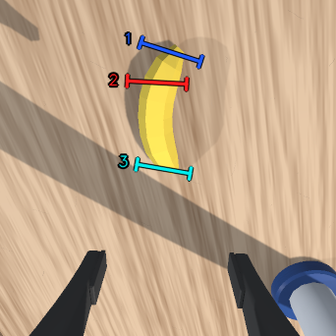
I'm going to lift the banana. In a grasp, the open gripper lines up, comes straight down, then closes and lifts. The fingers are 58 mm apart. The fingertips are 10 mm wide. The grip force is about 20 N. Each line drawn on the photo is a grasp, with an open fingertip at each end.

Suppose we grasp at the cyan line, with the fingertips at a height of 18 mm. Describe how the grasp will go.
It slips out of the fingers as they lift.
